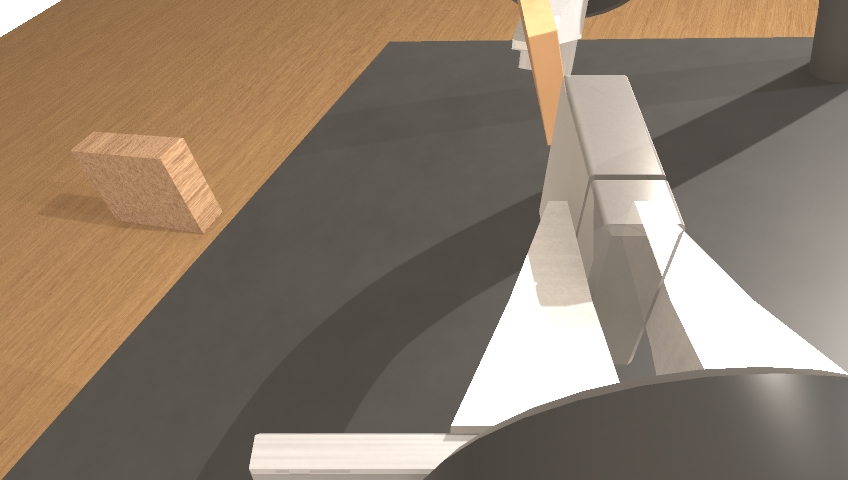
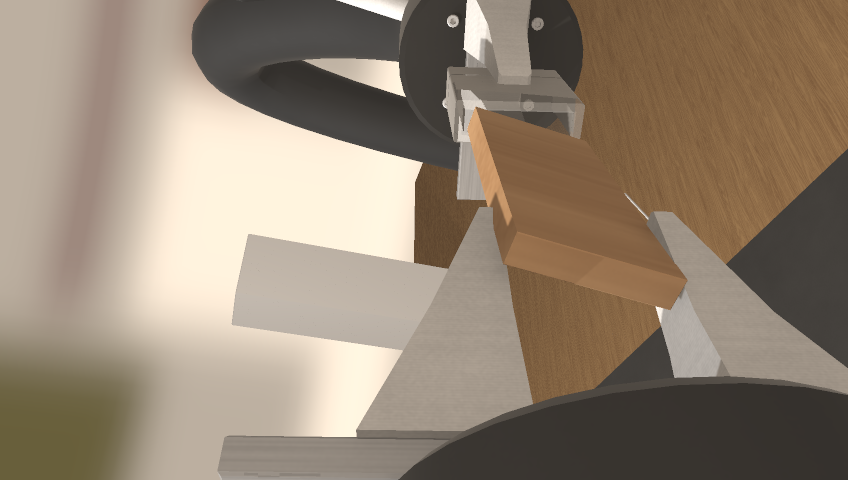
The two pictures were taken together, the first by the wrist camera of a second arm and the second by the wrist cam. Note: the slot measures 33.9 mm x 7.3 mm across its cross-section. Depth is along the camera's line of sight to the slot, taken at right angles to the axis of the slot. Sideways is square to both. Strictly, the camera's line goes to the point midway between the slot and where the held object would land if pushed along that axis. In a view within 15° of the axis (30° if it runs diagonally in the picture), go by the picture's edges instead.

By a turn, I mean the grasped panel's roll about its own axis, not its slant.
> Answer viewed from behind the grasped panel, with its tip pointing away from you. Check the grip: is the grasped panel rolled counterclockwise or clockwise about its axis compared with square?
Clockwise
